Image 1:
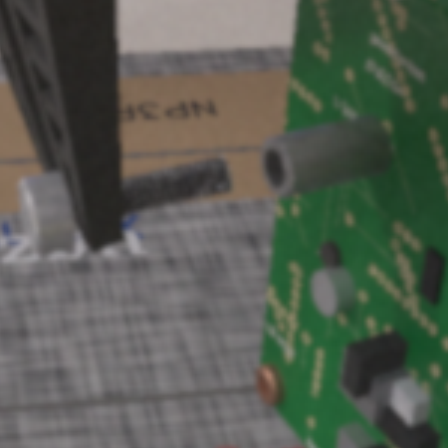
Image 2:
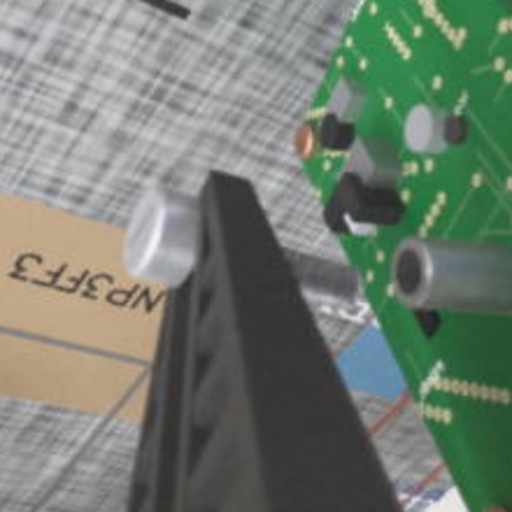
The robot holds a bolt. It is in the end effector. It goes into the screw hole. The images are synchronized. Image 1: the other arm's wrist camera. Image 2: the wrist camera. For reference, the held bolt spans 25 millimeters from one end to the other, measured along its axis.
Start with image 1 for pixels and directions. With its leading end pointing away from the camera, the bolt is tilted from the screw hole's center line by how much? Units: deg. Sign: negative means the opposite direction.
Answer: -11
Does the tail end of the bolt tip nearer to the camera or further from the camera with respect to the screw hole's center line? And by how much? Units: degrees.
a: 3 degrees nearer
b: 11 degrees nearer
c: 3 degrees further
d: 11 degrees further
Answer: d
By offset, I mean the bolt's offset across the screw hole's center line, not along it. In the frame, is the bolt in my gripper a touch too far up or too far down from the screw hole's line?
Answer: up
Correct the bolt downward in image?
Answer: Yes
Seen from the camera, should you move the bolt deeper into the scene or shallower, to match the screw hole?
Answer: Deeper
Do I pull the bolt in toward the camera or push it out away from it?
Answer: Push it out away from the camera, 2 mm.
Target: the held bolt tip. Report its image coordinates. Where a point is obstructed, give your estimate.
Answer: (226,173)
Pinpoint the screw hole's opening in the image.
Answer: (274,168)
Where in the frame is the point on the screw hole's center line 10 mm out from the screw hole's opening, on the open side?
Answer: (204,184)
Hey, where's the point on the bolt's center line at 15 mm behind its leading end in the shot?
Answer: (108,200)
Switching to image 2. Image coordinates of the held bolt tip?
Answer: (349,289)
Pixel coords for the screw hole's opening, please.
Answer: (408,271)
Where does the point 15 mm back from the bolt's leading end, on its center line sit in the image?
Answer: (229,254)
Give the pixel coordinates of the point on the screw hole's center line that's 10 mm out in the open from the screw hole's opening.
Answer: (330,266)
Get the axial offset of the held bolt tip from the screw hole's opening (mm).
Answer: 8
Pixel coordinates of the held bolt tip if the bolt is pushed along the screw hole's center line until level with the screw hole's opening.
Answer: (409,292)
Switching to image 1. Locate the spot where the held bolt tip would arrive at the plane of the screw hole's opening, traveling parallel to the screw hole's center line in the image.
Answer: (281,161)
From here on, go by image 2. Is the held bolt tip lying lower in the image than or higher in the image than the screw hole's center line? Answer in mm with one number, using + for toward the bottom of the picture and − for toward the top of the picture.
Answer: +2
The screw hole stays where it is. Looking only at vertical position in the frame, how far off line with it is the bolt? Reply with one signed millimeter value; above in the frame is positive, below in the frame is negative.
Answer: -2 mm
